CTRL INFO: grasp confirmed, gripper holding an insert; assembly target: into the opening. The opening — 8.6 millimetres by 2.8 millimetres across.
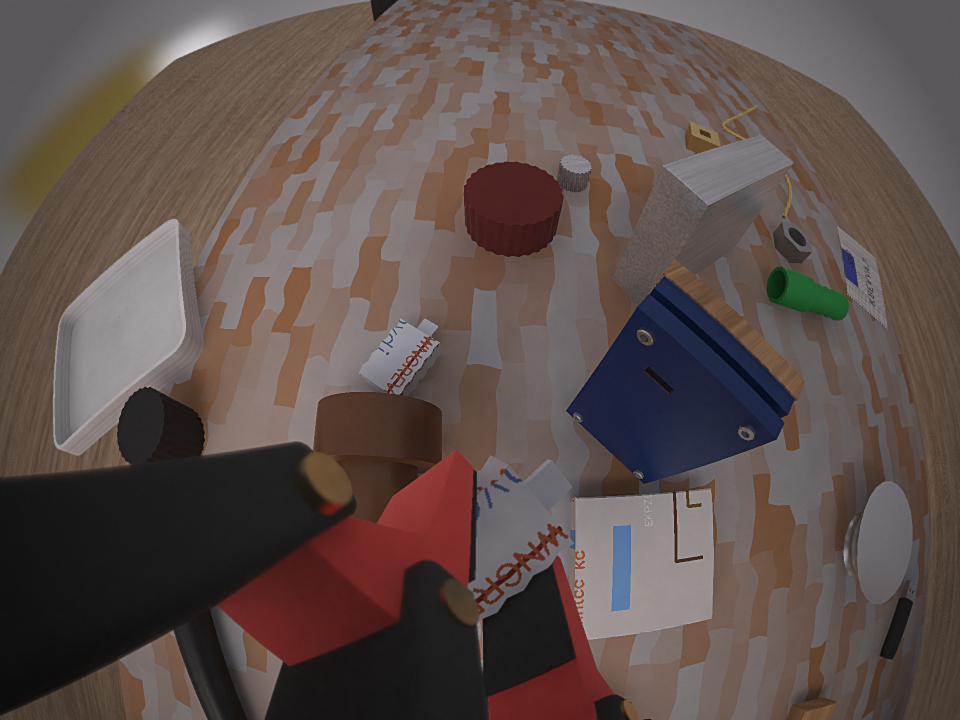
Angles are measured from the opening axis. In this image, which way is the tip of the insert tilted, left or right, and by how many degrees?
Right, 2.7 degrees
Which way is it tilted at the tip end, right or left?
right
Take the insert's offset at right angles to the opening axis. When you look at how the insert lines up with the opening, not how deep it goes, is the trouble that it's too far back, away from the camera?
No
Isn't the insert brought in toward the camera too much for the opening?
Yes
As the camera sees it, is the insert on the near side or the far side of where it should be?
the near side
